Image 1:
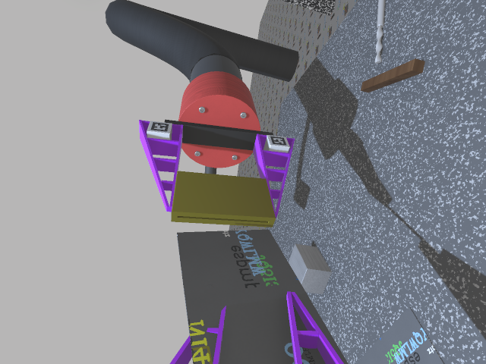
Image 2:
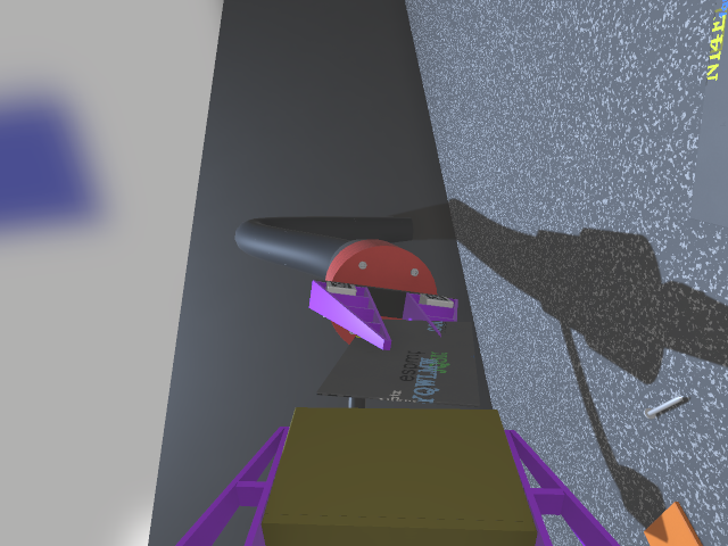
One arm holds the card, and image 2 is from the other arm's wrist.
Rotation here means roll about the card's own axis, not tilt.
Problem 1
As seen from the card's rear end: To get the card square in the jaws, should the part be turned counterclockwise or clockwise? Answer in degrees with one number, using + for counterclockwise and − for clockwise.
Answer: 11
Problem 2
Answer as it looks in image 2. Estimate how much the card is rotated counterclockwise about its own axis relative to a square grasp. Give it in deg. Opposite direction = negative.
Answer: 11
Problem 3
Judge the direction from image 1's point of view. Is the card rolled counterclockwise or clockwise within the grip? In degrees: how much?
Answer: 11° clockwise
